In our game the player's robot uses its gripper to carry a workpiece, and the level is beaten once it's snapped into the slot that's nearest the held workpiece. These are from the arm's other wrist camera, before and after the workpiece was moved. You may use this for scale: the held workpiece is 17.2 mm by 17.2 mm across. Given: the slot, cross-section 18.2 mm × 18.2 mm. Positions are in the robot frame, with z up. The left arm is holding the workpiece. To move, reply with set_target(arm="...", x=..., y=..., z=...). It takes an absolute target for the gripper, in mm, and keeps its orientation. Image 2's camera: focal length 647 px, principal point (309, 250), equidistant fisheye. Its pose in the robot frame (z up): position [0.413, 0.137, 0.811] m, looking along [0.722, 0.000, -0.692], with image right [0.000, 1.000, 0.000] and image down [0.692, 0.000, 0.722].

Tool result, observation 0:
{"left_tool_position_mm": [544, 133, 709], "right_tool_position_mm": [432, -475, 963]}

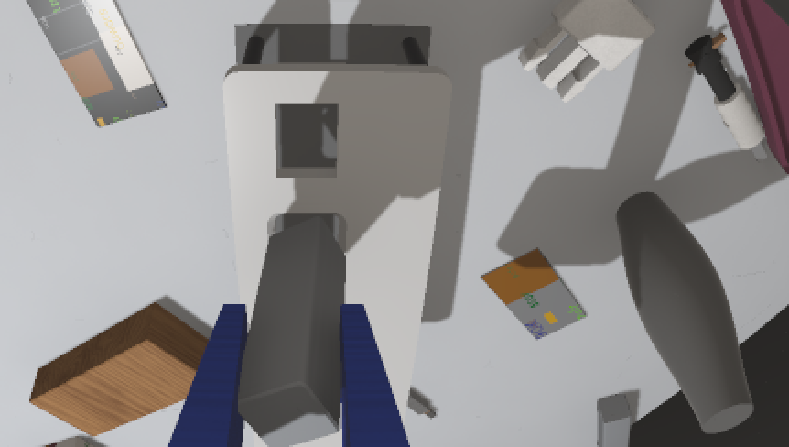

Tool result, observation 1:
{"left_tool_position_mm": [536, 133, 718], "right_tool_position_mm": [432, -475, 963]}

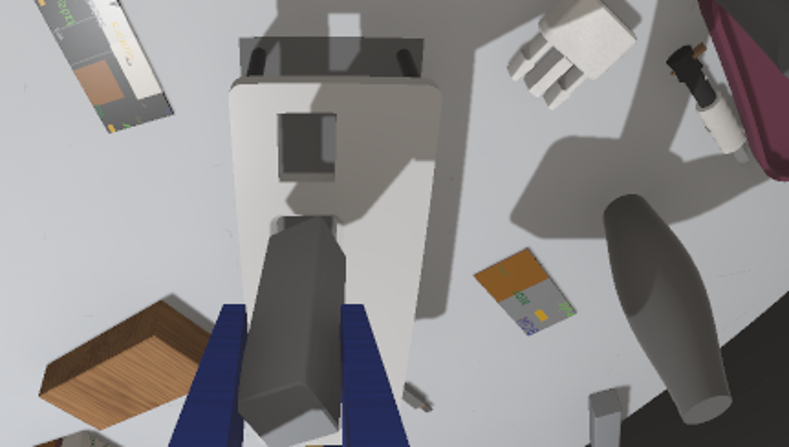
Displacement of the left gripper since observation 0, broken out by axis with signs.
[-8, 0, 9]
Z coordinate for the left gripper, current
718 mm
